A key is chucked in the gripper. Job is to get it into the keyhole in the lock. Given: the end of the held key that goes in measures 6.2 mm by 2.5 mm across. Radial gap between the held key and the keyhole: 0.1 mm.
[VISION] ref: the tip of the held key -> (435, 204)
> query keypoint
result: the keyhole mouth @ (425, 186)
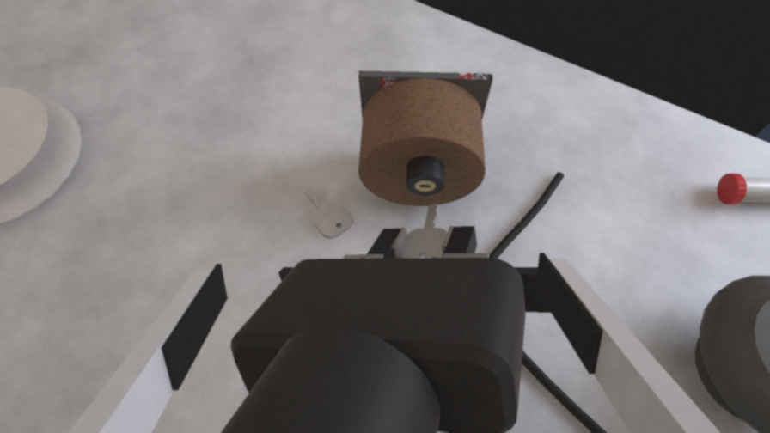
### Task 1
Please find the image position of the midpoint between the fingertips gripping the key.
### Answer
(429, 235)
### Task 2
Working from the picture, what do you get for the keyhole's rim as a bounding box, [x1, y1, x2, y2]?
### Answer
[419, 184, 430, 187]
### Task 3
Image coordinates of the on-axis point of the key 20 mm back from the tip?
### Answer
(429, 229)
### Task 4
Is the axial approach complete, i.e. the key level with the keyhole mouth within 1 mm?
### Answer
no
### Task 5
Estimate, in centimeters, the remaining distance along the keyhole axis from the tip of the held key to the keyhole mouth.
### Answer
1.1 cm
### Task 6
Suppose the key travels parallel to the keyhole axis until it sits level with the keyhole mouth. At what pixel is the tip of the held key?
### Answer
(434, 189)
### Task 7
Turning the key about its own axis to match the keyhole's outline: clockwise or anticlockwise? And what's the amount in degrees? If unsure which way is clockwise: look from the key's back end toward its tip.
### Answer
Can't tell exactly from this view: probably between 53 degrees clockwise and 10 degrees clockwise. A closer look or another angle would help.
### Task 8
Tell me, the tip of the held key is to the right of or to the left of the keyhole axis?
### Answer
right
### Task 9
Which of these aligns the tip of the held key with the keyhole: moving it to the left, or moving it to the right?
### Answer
left
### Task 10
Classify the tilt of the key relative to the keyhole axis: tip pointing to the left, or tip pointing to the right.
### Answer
right
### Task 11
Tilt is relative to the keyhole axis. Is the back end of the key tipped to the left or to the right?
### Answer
left
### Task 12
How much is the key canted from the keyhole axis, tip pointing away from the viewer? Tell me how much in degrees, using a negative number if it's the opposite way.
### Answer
+16
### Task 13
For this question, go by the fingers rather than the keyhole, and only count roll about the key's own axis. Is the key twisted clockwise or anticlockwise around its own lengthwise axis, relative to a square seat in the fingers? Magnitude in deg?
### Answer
Can't tell exactly from this view: probably between 23 degrees clockwise and 20 degrees anticlockwise. I'd look again from closer, or from another side.
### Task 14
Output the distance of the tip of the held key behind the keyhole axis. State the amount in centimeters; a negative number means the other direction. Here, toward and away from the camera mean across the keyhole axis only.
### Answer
+0.4
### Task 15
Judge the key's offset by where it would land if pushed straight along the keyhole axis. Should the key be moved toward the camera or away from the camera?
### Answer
toward the camera
